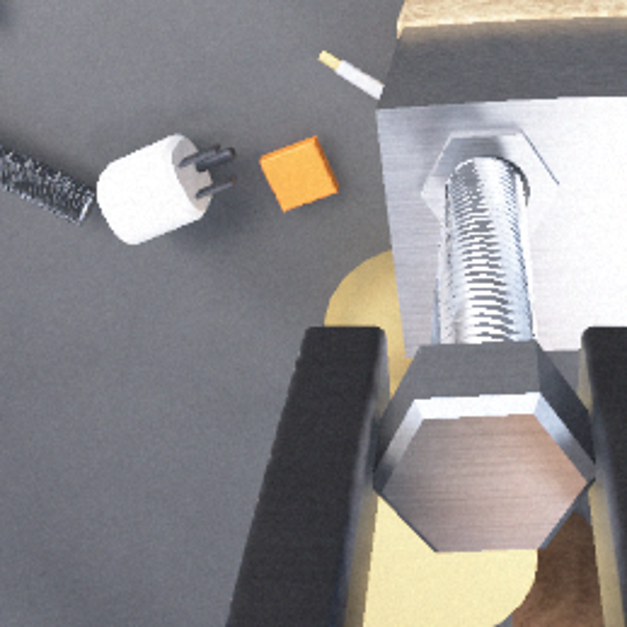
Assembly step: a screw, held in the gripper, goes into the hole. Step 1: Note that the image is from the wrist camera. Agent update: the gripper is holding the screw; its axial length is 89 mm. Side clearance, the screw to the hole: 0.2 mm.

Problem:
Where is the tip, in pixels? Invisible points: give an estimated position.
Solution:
[483, 192]
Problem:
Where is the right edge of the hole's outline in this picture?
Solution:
[530, 192]
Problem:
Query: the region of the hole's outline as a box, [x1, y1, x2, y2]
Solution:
[450, 155, 529, 228]
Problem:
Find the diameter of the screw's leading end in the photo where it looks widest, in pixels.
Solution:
73
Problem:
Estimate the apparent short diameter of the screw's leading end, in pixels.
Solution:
66
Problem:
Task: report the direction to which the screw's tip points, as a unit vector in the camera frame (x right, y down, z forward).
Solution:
[0.00, -0.59, 0.81]
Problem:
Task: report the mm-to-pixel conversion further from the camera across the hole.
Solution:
4.4
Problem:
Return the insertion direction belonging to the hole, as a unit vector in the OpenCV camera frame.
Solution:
[0.00, -0.59, 0.81]
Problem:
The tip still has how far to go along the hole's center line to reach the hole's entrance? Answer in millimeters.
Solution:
6.8 mm
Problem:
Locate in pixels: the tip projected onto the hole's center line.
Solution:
[490, 205]
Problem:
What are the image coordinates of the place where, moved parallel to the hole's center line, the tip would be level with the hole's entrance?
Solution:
[483, 178]
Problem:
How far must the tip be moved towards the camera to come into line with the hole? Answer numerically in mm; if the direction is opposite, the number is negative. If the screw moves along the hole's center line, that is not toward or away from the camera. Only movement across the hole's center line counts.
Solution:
-3.1
